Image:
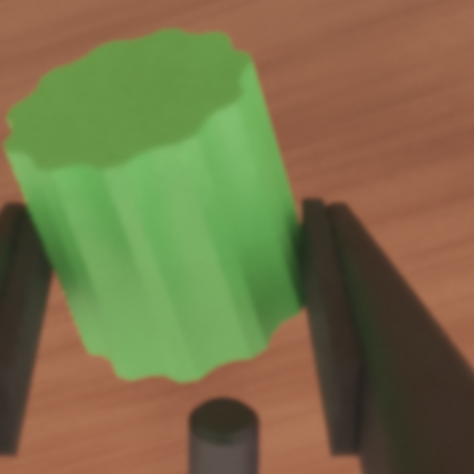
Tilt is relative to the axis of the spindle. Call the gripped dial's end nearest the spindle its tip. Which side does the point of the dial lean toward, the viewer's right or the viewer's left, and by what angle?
The viewer's right, 16°
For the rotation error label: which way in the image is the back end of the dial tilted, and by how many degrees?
Left, 16°
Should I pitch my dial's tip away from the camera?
No.
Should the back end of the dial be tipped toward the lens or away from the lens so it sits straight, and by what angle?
Away from the lens, 7°
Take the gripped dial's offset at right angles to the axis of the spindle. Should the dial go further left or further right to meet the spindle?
right
